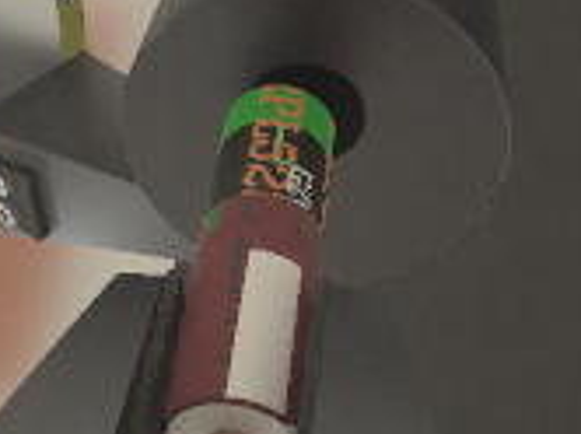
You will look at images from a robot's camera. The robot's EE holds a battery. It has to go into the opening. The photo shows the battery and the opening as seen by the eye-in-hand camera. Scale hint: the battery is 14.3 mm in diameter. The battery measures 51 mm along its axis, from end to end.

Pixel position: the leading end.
(280, 127)
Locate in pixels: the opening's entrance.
(304, 114)
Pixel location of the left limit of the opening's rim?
(243, 104)
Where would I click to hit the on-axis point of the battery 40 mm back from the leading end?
(242, 364)
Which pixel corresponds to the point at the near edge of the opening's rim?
(314, 64)
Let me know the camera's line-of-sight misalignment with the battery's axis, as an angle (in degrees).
39 deg
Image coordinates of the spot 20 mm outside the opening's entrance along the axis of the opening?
(289, 210)
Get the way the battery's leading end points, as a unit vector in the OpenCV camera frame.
[0.05, -0.75, 0.65]
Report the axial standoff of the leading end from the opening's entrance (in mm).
3.3 mm
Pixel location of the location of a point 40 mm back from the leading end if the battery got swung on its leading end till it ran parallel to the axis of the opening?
(239, 353)
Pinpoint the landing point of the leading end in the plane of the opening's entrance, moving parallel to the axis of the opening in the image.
(283, 113)
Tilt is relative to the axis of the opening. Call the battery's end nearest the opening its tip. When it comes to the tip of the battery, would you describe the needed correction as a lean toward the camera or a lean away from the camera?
Away
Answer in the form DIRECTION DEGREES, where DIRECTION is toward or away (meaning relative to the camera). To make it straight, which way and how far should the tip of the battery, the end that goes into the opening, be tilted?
away 3
